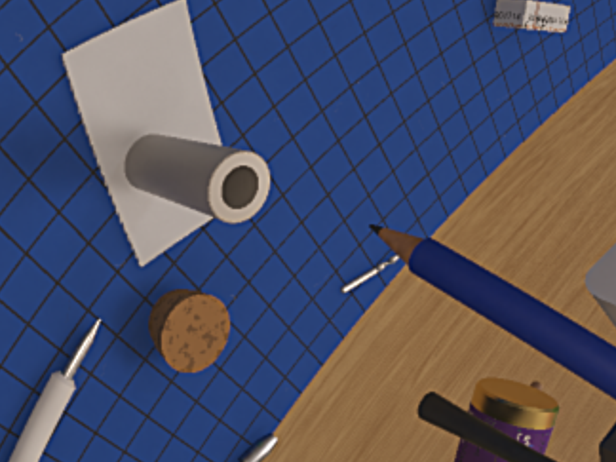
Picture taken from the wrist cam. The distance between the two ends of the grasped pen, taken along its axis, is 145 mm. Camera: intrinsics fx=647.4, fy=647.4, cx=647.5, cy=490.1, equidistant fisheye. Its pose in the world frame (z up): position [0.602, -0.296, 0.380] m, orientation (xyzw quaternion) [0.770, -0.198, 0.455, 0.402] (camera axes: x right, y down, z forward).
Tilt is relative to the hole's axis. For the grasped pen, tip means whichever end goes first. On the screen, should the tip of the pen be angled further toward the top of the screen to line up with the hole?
No
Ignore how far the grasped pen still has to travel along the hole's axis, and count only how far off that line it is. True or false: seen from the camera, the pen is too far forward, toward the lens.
True
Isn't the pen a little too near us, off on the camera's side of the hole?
Yes
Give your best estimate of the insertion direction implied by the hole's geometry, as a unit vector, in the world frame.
[0.00, 0.00, -1.00]
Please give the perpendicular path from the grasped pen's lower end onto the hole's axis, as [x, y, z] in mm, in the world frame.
[2.4, -3.0, 0.0]
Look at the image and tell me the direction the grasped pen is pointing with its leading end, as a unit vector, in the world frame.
[-0.01, 0.21, -0.98]
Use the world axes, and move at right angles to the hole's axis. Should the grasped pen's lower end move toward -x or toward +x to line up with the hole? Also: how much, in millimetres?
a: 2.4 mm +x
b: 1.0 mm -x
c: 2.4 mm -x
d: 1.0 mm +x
a
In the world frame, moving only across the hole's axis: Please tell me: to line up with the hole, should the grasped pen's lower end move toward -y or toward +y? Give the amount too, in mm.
-y, 3.0 mm
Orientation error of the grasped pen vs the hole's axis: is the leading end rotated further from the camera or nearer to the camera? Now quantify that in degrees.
nearer, 8 degrees
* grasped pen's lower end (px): (370, 225)
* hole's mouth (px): (240, 187)
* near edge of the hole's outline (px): (222, 182)
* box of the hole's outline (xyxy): [221, 165, 258, 209]
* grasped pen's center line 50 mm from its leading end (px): (545, 329)
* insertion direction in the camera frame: [-0.86, -0.44, 0.26]
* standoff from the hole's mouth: 67.3 mm
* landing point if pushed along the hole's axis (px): (231, 182)
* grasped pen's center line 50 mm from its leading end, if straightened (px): (546, 288)
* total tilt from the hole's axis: 12 degrees
